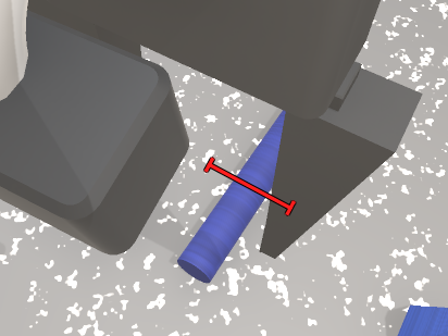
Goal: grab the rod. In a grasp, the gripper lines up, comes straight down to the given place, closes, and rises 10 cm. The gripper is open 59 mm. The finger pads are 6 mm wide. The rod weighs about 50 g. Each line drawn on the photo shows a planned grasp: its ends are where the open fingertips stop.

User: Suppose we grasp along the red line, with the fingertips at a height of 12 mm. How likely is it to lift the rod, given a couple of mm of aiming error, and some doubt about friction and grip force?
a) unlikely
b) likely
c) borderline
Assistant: b
